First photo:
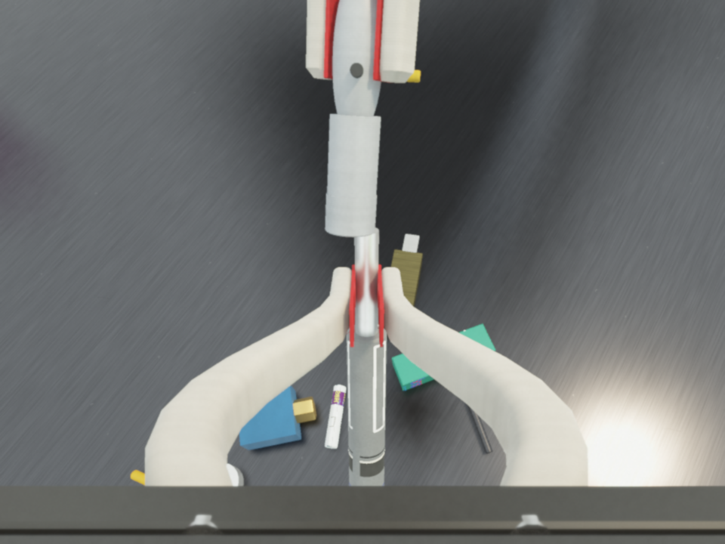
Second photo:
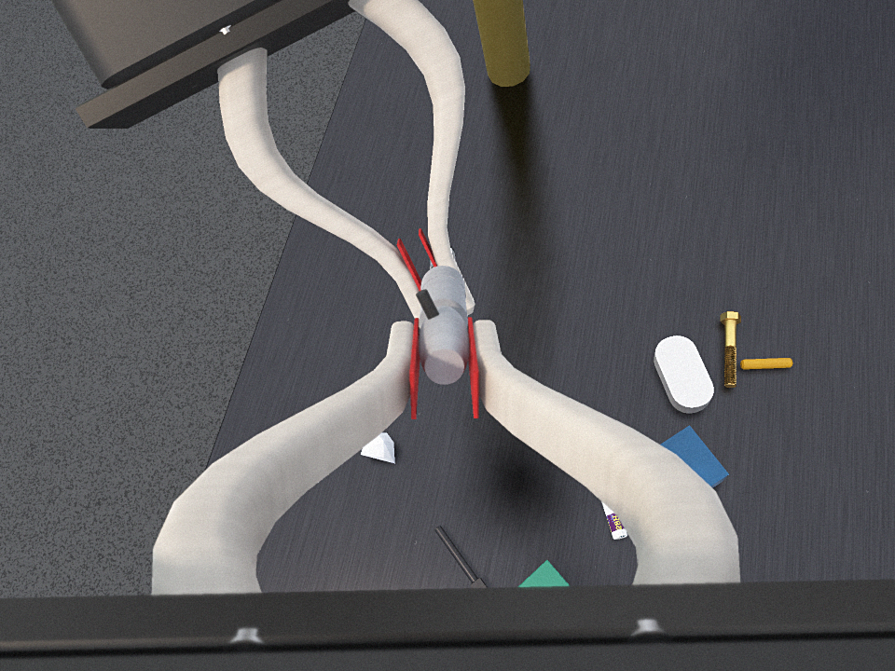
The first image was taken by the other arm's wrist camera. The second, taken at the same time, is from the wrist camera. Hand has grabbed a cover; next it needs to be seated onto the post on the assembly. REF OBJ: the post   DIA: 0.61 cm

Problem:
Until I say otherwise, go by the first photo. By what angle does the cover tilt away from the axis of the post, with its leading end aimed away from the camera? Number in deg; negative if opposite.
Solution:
-6
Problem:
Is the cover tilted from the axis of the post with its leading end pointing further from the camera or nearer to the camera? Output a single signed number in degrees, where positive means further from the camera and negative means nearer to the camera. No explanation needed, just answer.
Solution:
-6
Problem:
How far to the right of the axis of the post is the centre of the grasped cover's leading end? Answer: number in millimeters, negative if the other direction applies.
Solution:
-4.1
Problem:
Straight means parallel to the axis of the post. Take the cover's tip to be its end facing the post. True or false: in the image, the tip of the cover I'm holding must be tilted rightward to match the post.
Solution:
True
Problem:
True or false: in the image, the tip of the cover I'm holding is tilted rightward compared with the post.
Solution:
False
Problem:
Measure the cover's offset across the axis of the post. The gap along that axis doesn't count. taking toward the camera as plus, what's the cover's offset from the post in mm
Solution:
+10.6 mm
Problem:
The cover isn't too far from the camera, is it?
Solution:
No, it isn't.
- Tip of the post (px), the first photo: x=366, y=230
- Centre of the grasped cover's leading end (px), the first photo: x=349, y=231
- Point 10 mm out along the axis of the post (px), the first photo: x=366, y=191
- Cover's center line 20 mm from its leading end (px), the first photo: x=354, y=143
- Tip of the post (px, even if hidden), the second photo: x=446, y=324
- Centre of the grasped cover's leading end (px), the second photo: x=443, y=286
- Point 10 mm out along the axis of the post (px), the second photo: x=447, y=333
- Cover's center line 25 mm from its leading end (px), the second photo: x=443, y=320
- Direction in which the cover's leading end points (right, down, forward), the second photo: [-0.02, -0.38, 0.92]
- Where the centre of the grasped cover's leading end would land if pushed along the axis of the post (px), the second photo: x=442, y=283
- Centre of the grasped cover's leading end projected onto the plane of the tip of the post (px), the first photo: x=350, y=245
